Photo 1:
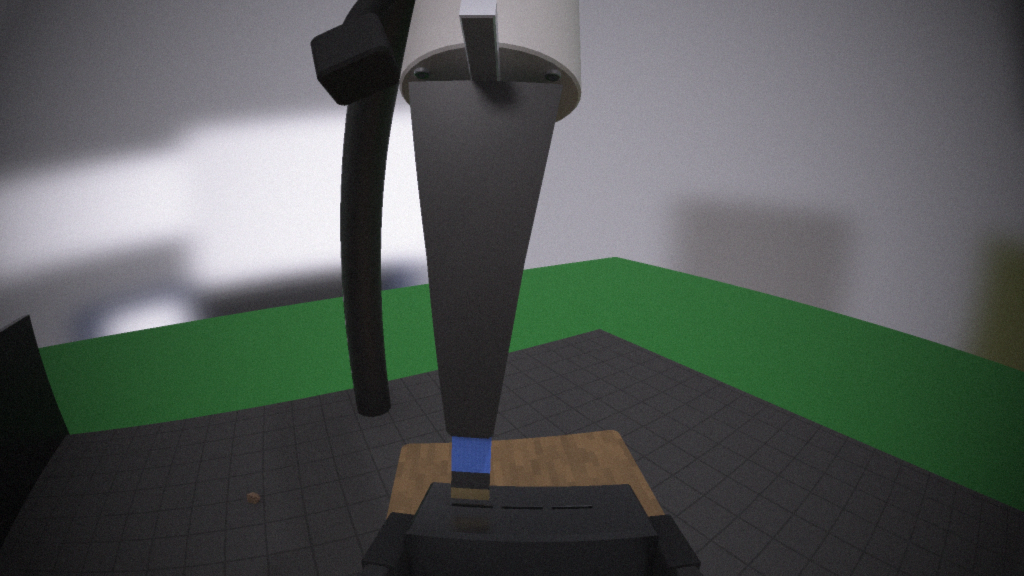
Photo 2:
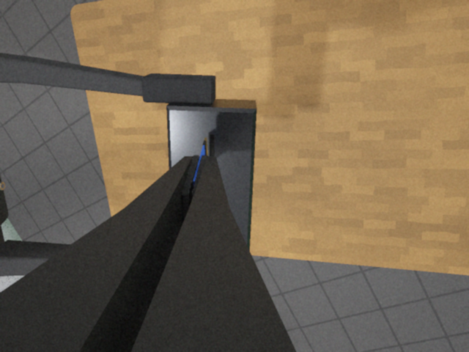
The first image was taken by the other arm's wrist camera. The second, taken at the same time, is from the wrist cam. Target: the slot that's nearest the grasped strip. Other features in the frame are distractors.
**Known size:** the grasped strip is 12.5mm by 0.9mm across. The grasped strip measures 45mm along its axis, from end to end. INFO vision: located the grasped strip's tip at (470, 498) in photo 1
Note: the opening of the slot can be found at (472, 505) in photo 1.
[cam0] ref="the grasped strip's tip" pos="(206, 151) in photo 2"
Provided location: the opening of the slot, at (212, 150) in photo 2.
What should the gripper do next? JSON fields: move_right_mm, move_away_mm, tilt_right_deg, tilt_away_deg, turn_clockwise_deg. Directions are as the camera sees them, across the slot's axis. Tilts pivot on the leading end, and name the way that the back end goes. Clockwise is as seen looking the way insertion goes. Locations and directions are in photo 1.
{"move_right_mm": 0.7, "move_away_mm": 2.0, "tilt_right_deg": -2, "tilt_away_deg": -1, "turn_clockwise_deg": 3}
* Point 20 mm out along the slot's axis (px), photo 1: (471, 452)
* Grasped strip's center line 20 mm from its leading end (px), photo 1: (471, 443)
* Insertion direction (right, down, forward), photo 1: [-0.01, 1.00, -0.04]
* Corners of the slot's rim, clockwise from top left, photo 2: (209, 134), (214, 135), (214, 164), (209, 164)
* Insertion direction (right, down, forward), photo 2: [0.02, -0.36, 0.93]
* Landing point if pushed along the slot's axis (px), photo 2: (207, 149)
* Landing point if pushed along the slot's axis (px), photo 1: (470, 508)
